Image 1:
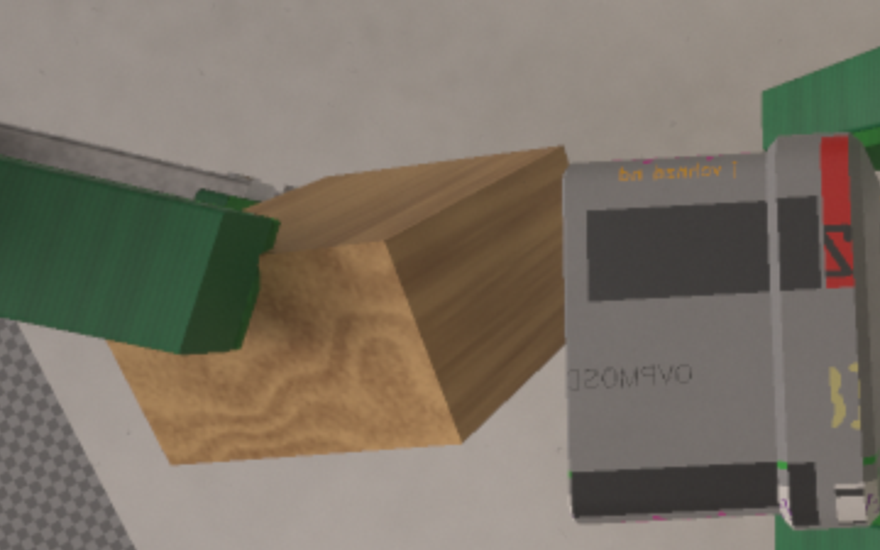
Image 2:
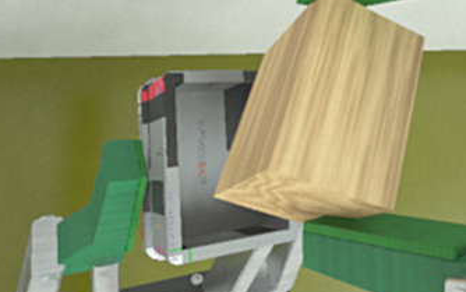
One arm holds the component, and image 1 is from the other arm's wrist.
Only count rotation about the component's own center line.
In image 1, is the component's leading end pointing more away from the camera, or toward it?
toward
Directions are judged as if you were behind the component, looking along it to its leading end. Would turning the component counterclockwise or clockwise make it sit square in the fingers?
counterclockwise
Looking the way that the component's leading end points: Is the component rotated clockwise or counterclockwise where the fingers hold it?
clockwise
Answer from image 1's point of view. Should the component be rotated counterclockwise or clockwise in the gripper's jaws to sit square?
clockwise
